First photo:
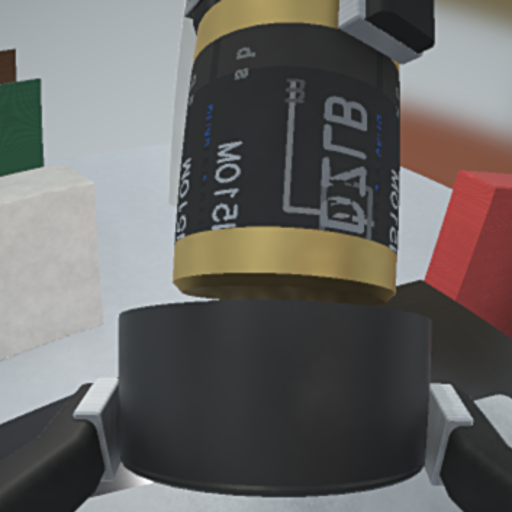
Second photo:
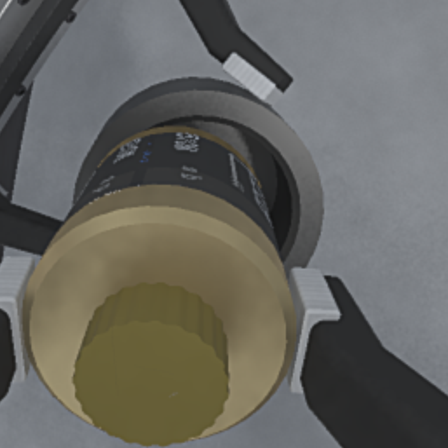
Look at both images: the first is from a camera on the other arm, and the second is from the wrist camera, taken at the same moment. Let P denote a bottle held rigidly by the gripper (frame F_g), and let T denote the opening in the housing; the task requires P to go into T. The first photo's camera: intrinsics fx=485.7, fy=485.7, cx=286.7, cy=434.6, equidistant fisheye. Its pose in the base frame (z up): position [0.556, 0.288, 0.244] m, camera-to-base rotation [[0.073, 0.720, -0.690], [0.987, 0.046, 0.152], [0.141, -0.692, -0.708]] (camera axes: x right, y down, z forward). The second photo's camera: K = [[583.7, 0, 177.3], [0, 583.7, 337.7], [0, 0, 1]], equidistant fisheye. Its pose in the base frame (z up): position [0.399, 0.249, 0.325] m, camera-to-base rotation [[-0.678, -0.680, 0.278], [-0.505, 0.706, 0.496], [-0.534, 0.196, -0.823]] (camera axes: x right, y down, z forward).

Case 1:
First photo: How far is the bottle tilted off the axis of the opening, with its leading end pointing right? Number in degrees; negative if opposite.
-2
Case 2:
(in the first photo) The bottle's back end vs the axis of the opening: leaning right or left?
Right
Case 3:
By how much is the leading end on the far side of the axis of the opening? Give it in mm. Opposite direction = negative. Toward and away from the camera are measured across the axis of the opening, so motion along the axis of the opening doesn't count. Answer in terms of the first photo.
-7
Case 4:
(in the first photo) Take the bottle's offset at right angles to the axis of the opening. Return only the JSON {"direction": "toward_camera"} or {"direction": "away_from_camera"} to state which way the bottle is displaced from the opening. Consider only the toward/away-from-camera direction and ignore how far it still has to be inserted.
{"direction": "toward_camera"}
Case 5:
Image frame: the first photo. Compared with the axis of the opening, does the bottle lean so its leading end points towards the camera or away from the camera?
Away
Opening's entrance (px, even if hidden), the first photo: x=275, y=317
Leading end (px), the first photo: x=283, y=297
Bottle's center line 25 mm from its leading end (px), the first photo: x=289, y=186
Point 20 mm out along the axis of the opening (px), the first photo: x=277, y=233
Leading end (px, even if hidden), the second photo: x=175, y=211
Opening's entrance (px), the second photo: x=199, y=216
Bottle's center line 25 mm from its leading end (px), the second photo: x=169, y=247
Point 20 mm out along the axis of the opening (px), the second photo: x=202, y=244
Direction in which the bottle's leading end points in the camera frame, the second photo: [0.04, -0.53, 0.85]
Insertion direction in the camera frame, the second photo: [-0.01, -0.53, 0.85]
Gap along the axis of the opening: 4 mm
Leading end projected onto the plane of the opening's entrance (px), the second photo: x=175, y=206
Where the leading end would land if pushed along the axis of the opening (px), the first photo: x=283, y=315
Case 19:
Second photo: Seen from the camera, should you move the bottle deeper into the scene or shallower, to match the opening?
Deeper
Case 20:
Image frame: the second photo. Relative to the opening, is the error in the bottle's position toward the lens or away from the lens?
Toward the lens
